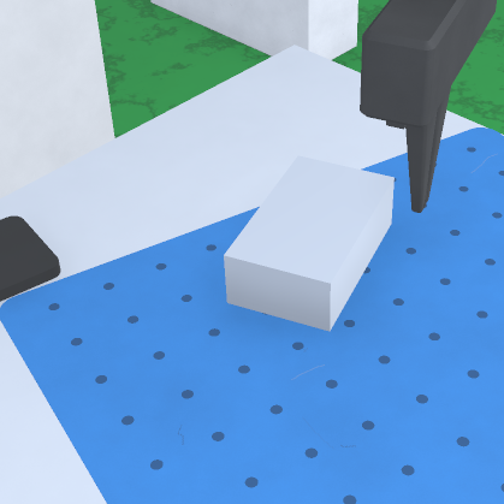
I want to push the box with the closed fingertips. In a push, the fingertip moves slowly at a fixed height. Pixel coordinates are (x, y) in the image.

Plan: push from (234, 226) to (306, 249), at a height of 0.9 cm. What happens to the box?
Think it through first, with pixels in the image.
In the image, it goes mostly right.
The center of mass is at (313, 238). Projected to the push's height, it's at (313, 250).
The push's line passes through the center of mass.
Pushing right, through the center of mass, slides it with almost no turn.
Answer: It slides along with almost no turn.
